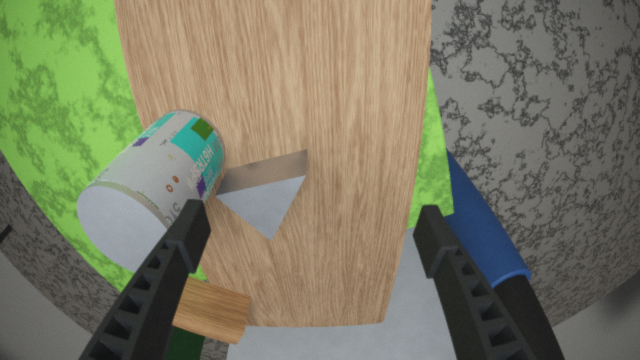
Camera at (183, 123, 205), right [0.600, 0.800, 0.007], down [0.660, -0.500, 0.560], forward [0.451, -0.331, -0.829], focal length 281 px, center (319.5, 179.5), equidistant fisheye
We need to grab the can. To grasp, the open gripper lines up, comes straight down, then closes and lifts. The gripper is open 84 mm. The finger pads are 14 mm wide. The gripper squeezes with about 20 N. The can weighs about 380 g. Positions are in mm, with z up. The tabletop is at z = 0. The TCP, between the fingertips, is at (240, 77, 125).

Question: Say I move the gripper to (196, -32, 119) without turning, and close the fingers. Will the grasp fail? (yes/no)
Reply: yes

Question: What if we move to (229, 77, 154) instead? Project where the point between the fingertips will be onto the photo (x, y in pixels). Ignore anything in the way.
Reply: (288, 265)

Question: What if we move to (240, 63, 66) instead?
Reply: (293, 161)

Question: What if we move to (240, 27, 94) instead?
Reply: (240, 222)

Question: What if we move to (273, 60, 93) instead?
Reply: (324, 230)
